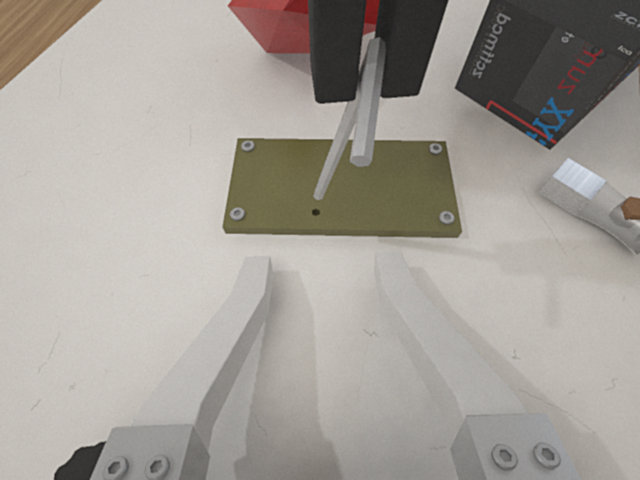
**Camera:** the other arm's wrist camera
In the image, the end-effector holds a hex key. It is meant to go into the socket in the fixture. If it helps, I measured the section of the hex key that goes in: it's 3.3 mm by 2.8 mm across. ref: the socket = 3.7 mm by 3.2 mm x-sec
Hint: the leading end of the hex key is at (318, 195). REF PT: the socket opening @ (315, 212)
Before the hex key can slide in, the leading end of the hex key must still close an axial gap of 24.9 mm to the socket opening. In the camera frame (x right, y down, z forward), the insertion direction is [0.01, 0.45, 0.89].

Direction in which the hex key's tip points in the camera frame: [-0.17, 0.28, 0.94]
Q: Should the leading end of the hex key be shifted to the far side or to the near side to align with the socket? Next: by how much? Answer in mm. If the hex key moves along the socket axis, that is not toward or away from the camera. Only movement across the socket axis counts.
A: 9 mm to the far side
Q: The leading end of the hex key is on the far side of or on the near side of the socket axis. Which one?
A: Near side
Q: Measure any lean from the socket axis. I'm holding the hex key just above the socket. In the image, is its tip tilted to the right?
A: No
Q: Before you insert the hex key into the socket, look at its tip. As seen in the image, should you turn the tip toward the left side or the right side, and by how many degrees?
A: The right side, 9.7 degrees
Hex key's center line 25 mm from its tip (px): (334, 155)
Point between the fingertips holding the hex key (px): (363, 80)
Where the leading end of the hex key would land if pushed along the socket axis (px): (318, 232)
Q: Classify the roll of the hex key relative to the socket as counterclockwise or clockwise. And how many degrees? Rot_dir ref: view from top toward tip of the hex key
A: Hard to tell from this view: somewhere between 34.0° clockwise and 1.0° clockwise. I'd look again from closer, or from another side.
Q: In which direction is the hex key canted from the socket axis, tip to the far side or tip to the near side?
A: Far side
